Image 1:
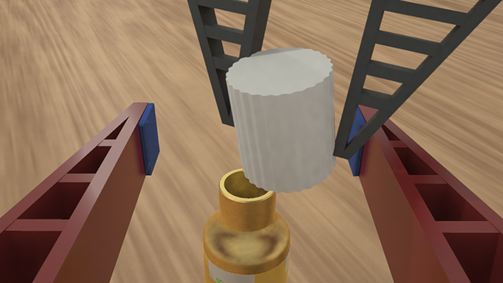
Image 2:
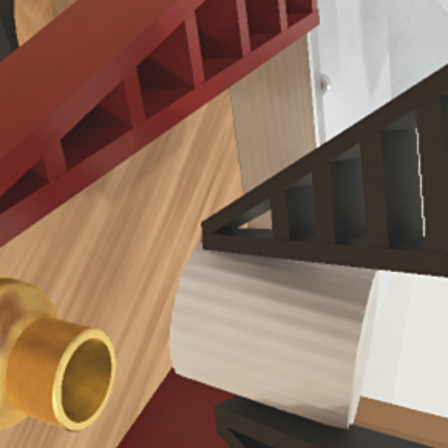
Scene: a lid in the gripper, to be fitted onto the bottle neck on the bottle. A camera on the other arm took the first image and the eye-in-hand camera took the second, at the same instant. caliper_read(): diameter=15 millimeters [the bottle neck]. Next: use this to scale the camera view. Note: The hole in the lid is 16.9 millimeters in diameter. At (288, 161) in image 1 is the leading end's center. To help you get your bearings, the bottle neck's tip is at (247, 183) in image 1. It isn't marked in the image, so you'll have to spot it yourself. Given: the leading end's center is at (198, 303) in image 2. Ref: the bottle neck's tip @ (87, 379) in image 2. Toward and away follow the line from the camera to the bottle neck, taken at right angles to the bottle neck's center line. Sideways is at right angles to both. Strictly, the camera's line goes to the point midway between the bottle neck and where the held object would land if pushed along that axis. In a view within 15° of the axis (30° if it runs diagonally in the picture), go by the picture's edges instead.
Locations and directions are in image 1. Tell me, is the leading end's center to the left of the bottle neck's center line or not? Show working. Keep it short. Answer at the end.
Leading end at (288, 161), bottle neck at (247, 183)
Gap along the axis ≈ 14.4 mm
Pushed straight on, it lands at (284, 213)
Its miss has a component of 38.3 px to the right
Scale that way ≈ 4.06 px/mm
Offset = 38.3 / 4.06 = 9.4 mm
Answer: no
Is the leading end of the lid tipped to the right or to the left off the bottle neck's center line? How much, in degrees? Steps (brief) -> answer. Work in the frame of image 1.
Leading end at (288, 161)
20 mm back along its center line: (279, 80)
If it were straight, that would be at (295, 76)
The difference has a component of 15.4 px to the left
At about 5.14 px/mm, that's 15.4 / 5.14 = 3.0 mm
Its back end leans asin(3.0 / 20) = 9° that way, so its leading end points to the right
Answer: right, 9°
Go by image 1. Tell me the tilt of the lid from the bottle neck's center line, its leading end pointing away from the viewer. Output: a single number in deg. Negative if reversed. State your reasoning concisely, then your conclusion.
If it were straight, the lid would be seen about 57° from end-on
It's seen about 53° from end-on
Its back end leans 57 - 53 = 4° toward the viewer, so its leading end points away from the viewer
Answer: +4
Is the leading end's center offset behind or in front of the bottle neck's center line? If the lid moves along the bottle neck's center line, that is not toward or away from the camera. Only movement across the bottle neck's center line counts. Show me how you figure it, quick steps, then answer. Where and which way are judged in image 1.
Image 1: leading end at (288, 161), bottle neck at (247, 183)
Image 2: leading end at (198, 303), bottle neck at (87, 379)
Let g be the gap along the axis, d the offset away from image 1's camera, and s the offset to the right in image 1
s ≈ 9.4 mm
In image 1 it looks 5.0 mm out along the axis: 0.81 g + 0.59 d - 0.03 s = 5.0
In image 2 it looks 12.3 mm out along the axis: 0.82 g - 0.39 d - 0.41 s = 12.3
Solving: g = 14.5 mm, d = -10.9 mm
Answer: in front
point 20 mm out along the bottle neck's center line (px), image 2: (208, 418)
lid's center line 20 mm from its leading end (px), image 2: (344, 343)
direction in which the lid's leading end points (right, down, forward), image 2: [-0.86, -0.14, 0.48]
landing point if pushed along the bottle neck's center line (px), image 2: (117, 287)
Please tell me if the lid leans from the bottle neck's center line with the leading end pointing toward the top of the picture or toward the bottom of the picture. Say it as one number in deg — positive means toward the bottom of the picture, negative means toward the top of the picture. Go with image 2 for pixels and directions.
-3
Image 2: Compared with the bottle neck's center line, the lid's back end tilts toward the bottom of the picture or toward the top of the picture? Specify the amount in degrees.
down, 3°
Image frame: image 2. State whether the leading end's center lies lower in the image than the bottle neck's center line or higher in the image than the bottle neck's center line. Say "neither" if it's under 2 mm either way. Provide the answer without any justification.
higher
